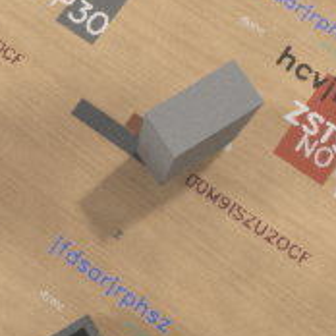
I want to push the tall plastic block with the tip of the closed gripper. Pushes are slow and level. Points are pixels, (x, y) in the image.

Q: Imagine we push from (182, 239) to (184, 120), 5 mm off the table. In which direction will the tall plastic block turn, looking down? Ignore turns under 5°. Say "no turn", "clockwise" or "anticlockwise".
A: clockwise
